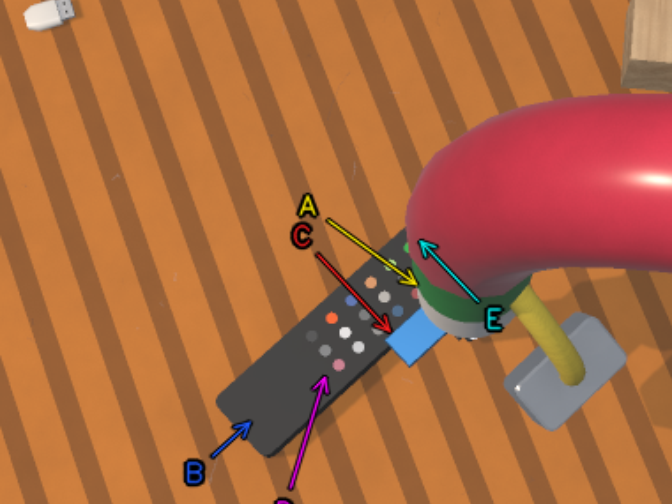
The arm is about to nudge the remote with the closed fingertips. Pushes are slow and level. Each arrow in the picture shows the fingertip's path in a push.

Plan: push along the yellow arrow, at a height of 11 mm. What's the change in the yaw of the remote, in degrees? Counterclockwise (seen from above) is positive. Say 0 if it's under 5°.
-22
